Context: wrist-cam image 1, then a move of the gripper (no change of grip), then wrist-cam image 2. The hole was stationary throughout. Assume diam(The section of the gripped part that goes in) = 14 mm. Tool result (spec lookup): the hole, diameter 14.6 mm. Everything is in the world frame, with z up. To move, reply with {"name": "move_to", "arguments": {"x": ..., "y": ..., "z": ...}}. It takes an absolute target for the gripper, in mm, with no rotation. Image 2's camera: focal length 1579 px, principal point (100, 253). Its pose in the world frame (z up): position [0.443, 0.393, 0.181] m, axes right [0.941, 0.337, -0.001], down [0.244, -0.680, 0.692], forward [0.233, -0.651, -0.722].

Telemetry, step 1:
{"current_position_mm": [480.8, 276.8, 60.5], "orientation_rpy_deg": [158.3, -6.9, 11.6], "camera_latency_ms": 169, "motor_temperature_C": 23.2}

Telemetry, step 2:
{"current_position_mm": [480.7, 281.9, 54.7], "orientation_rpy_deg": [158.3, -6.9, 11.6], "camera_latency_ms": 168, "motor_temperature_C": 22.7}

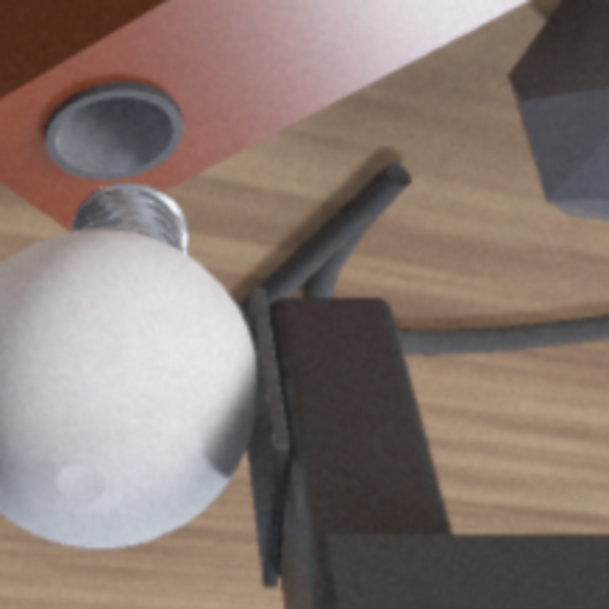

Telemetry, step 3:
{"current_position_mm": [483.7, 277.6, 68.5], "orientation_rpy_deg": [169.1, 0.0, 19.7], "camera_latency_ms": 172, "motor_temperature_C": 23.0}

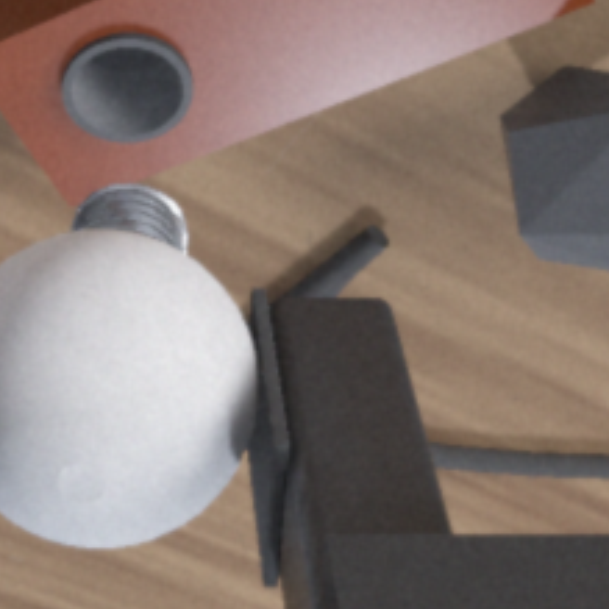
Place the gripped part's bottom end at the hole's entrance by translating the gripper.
{"name": "move_to", "arguments": {"x": 483.7, "y": 277.5, "z": 41.8}}
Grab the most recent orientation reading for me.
[169.1, 0.0, 19.7]
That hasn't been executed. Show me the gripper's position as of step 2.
[480.7, 281.9, 54.7]
